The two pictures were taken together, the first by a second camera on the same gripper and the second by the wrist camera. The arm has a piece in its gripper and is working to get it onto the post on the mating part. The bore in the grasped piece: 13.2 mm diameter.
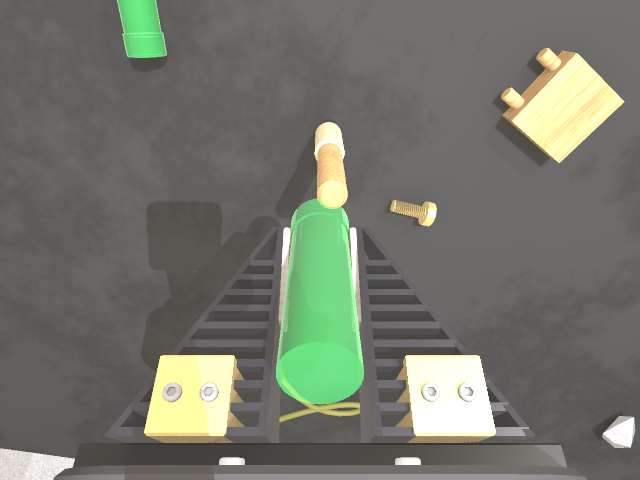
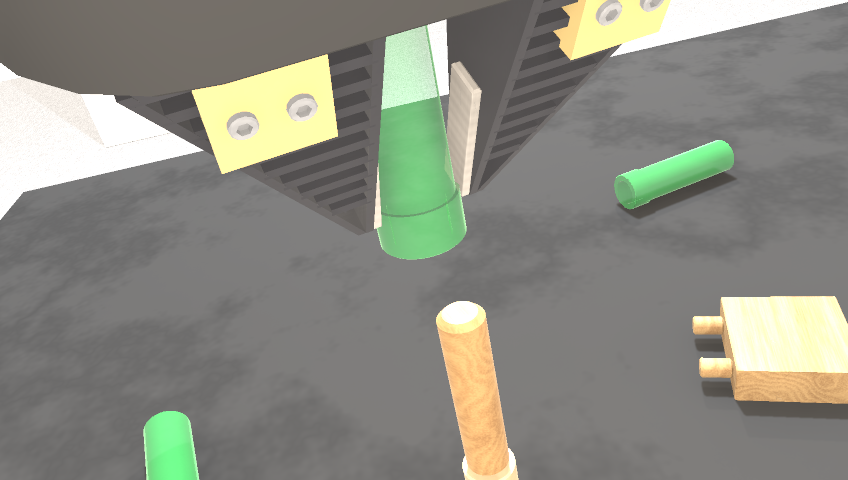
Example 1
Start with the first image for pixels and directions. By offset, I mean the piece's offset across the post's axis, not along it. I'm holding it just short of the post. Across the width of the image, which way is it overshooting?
To the left.

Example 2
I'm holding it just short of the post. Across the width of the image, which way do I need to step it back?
To the right.

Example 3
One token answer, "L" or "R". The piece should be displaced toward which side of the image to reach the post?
R
